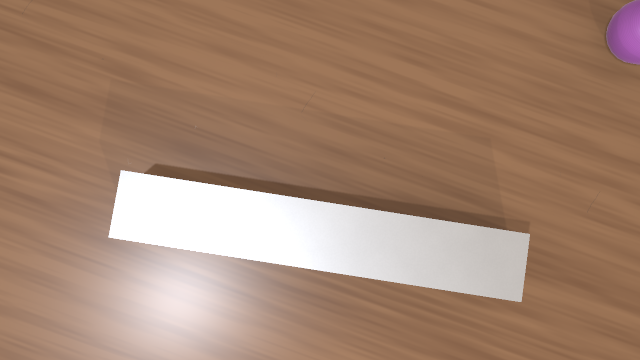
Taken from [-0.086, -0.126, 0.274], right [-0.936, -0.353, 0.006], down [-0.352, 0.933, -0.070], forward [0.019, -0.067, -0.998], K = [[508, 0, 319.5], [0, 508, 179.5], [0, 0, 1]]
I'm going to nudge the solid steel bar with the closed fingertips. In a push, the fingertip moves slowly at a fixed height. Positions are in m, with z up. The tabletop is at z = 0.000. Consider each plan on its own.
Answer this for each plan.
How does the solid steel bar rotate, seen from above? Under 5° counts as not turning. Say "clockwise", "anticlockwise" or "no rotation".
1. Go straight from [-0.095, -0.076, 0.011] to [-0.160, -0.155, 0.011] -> anticlockwise
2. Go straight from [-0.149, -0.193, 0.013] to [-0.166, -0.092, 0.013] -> clockwise
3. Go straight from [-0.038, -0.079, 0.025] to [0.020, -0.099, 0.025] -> clockwise
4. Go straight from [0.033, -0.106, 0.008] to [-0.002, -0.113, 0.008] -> no rotation
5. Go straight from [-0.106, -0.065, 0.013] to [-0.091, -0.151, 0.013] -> anticlockwise
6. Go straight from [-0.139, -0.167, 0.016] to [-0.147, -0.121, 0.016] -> clockwise
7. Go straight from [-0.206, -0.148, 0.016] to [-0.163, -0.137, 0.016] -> no rotation
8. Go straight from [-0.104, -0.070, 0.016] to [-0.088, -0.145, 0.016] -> anticlockwise
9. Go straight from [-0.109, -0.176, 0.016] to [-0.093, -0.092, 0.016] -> clockwise
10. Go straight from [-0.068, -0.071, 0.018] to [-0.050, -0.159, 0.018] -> clockwise
